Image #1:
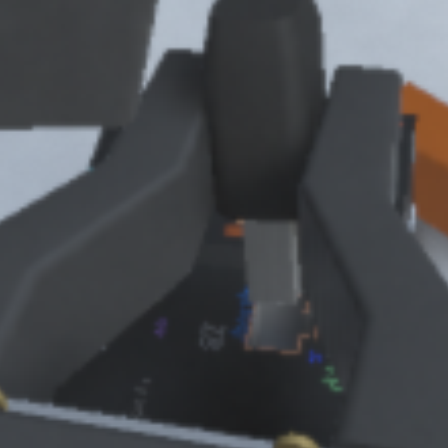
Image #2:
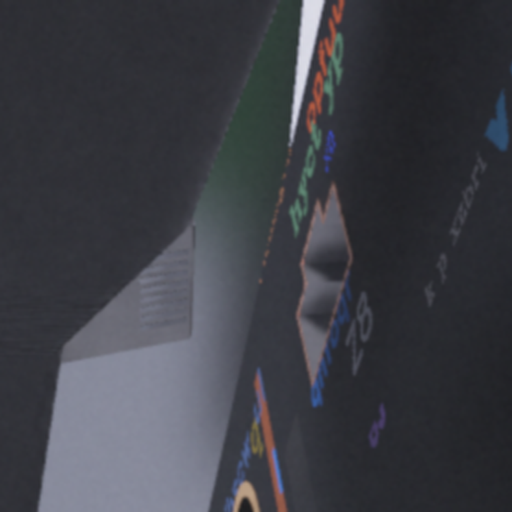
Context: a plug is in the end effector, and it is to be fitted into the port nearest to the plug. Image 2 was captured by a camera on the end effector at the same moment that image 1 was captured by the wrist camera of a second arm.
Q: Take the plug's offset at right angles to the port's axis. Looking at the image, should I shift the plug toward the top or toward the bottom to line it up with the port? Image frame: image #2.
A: Shift it toward the bottom of the image.

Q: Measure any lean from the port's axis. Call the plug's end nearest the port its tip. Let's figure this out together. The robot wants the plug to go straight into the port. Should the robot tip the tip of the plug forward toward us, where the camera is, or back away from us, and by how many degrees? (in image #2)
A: Back away from us, 2 degrees.

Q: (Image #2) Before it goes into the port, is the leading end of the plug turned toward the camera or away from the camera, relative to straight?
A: toward

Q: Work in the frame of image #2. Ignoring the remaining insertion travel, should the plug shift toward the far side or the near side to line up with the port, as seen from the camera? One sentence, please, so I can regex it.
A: It should shift toward the far side.

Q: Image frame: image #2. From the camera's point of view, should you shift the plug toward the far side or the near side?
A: The far side

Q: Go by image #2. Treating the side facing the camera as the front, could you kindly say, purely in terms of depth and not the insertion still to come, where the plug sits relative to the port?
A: In front of it

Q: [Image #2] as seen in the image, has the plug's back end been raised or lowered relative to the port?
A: it's been lowered.

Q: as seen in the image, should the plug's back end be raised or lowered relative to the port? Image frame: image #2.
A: it should be raised.
